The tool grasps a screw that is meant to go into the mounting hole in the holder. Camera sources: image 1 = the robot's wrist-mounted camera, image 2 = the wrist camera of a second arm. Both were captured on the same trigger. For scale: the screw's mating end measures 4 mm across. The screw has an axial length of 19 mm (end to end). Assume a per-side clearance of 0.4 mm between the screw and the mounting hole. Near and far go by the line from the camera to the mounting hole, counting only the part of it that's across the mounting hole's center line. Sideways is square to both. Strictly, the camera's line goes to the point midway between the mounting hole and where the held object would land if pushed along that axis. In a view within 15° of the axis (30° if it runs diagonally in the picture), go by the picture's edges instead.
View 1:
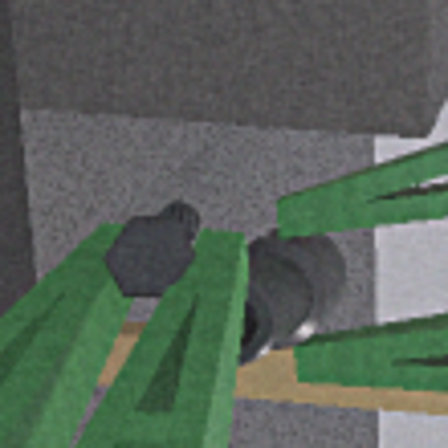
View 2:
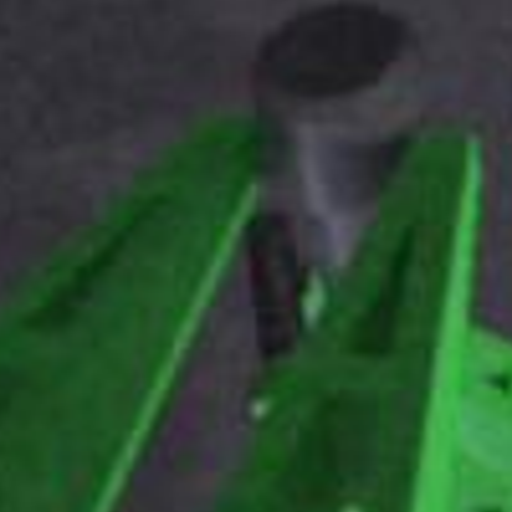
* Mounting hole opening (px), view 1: (232,322)
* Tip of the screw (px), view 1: (179,222)
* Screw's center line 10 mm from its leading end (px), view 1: (163,240)
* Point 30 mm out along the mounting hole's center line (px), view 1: (111,411)
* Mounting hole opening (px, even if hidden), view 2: (377,273)
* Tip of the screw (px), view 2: (265,225)
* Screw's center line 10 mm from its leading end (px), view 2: (281,324)
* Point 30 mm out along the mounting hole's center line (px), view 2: (420,496)
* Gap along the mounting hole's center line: 0.5 mm
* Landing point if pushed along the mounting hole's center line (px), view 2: (264,221)
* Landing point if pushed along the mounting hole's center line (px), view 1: (181,221)
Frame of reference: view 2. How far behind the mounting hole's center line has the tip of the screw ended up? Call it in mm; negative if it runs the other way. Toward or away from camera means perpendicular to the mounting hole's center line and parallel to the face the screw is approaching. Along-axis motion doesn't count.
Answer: 8.0
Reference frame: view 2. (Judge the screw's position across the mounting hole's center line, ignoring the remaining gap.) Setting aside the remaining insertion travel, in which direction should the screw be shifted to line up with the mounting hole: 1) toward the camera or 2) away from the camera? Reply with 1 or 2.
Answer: 1
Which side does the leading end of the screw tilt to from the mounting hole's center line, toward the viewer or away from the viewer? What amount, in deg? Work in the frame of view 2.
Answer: 11° away
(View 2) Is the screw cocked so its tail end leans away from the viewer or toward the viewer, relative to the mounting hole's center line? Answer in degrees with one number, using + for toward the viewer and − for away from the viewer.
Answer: 11
